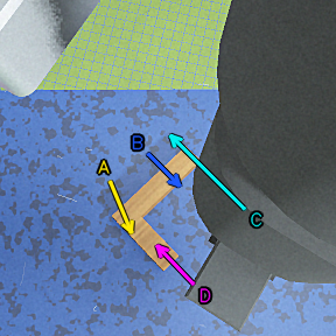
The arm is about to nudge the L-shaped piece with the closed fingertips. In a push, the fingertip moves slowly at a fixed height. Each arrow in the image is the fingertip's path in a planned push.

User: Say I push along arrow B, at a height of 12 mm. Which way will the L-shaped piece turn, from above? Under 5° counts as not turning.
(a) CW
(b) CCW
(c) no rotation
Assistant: a
